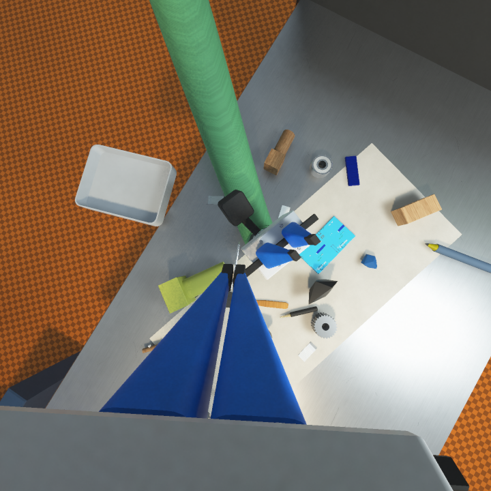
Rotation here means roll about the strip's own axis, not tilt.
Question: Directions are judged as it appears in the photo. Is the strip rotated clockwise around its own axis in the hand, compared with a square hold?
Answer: yes
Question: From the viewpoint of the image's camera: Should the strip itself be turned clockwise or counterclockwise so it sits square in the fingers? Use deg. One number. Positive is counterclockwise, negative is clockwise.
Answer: +7
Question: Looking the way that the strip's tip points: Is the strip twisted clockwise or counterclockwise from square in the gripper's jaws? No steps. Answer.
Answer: clockwise
